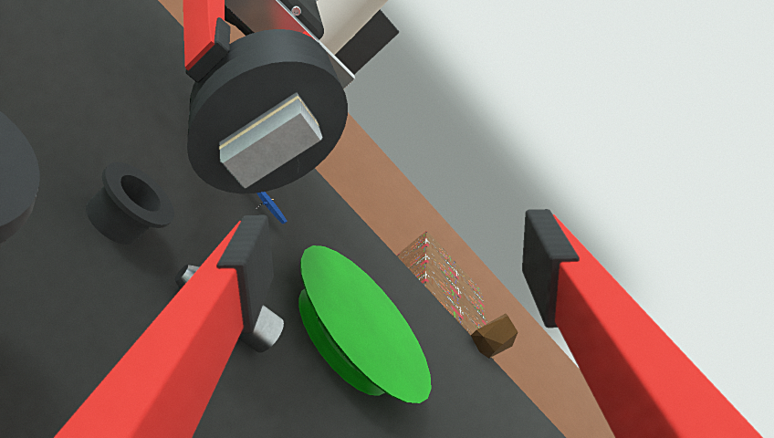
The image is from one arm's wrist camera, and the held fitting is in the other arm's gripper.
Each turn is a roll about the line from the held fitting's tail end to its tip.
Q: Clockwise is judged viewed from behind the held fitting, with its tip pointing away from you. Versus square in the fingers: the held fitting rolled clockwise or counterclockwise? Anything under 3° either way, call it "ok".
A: Counterclockwise
